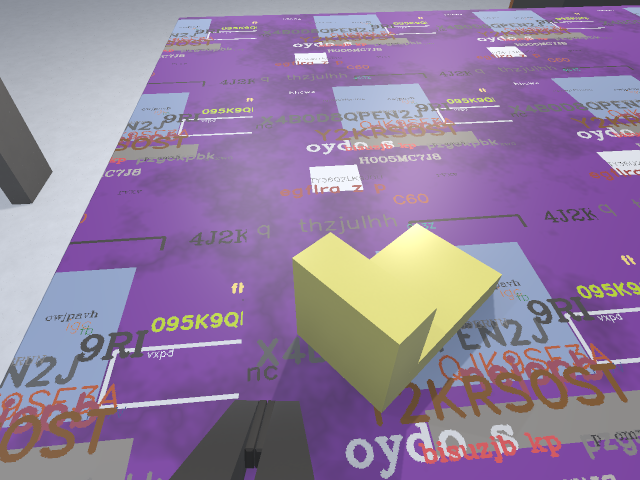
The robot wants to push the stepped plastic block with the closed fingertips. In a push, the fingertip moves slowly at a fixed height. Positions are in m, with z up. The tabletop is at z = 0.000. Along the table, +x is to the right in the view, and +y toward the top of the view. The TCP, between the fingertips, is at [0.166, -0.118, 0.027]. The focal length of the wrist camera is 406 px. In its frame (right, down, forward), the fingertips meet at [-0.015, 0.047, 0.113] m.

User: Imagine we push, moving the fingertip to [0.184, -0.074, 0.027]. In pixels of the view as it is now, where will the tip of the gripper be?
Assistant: [329, 284]

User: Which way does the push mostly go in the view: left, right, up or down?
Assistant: up

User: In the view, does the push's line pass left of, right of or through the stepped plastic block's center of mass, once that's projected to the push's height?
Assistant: Left of it

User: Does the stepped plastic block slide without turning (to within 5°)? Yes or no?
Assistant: No

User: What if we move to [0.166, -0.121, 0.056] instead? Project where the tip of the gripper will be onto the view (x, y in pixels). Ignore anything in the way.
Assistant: [255, 365]

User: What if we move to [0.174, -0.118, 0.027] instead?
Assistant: [296, 407]

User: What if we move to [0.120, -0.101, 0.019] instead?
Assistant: [132, 364]

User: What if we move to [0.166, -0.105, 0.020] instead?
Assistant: [273, 375]
